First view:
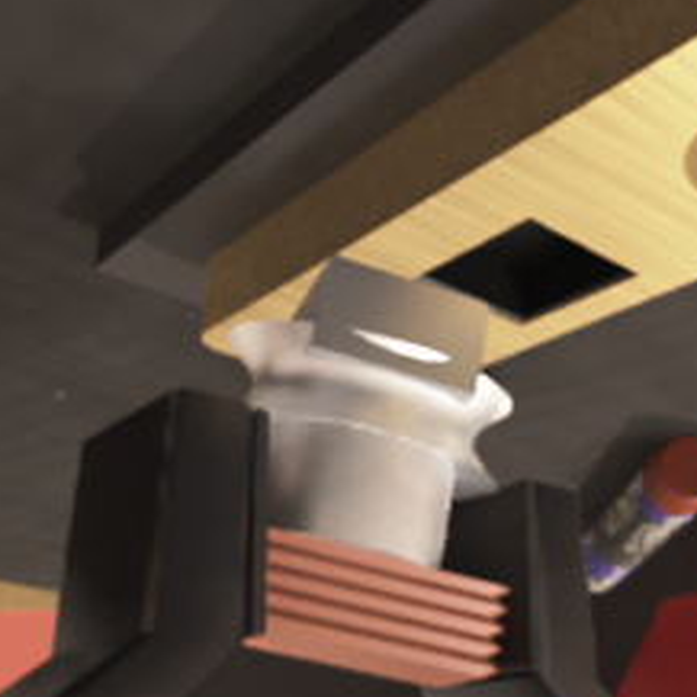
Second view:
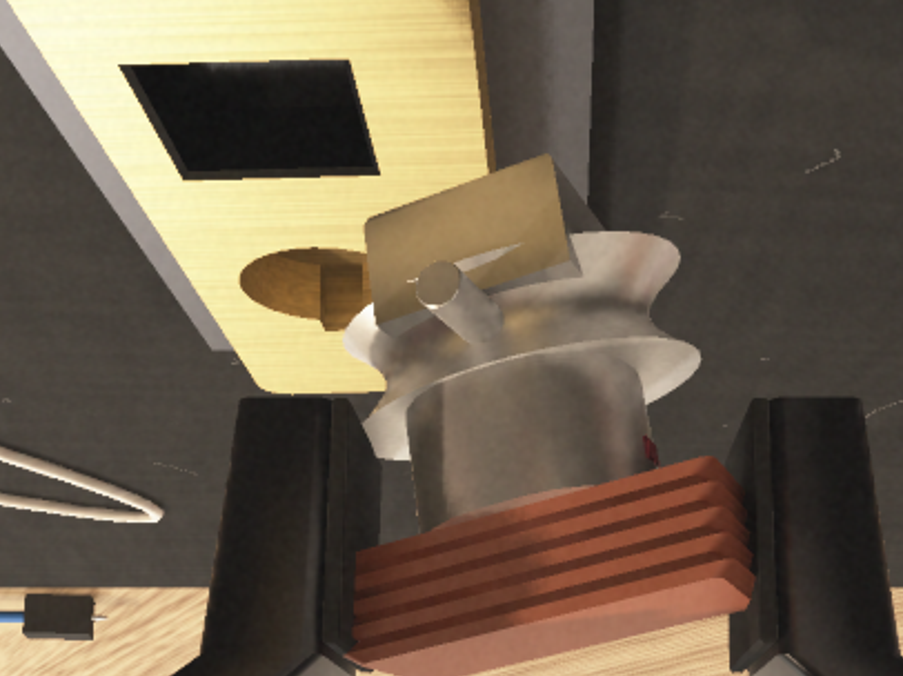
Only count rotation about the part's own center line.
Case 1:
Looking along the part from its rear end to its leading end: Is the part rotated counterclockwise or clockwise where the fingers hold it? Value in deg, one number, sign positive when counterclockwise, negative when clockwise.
21
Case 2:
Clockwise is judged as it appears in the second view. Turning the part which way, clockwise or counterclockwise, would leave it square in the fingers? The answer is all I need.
clockwise
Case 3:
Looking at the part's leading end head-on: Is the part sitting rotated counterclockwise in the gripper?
no
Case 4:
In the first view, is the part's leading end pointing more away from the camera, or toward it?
away
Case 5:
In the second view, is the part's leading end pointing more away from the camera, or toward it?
away
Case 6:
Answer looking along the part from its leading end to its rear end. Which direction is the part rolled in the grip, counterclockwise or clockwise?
clockwise
